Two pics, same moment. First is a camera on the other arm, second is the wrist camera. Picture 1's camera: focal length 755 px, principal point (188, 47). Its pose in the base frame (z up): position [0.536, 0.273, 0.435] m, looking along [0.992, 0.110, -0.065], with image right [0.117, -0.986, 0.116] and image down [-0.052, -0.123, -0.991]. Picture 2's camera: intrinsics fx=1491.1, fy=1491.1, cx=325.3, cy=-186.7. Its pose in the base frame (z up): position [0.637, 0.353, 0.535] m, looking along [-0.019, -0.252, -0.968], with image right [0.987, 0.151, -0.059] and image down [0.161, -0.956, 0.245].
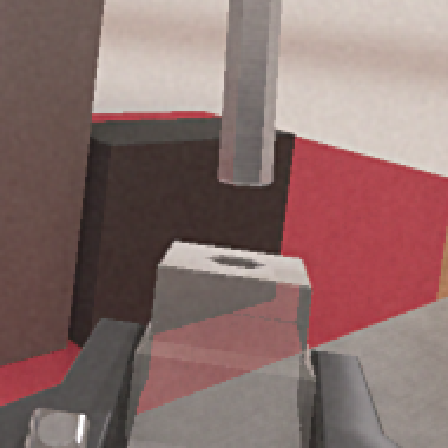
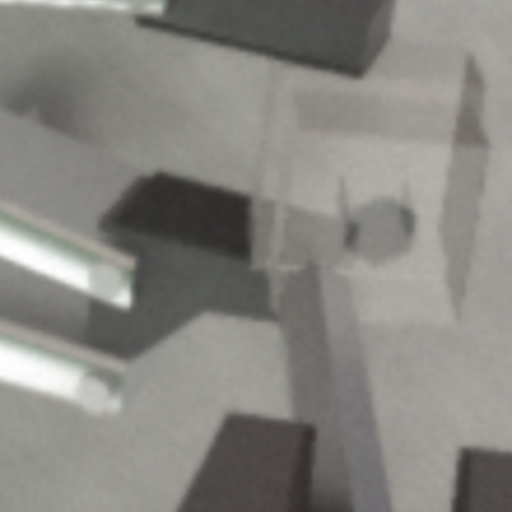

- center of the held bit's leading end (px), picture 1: (244, 183)
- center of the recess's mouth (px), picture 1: (236, 261)
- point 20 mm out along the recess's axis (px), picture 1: (251, 127)
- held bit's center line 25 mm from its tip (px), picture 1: (255, 5)
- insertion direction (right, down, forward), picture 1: [-0.12, 0.99, -0.08]
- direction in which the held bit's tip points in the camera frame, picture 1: [-0.06, 1.00, -0.07]
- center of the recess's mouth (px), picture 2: (380, 232)
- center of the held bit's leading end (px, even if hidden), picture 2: (314, 294)
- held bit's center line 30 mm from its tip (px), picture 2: (342, 502)
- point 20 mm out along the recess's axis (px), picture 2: (407, 349)
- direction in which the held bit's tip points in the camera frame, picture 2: [-0.08, -0.20, 0.98]
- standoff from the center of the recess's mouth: 12 mm
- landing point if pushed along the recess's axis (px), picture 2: (305, 226)
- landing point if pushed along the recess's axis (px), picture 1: (234, 272)
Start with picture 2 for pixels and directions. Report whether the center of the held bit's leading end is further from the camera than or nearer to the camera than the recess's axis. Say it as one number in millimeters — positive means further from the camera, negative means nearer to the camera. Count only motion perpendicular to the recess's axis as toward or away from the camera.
-2
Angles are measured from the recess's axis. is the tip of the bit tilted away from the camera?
yes
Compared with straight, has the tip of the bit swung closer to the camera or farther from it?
farther
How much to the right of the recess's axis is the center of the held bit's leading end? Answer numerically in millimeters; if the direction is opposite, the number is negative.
-7
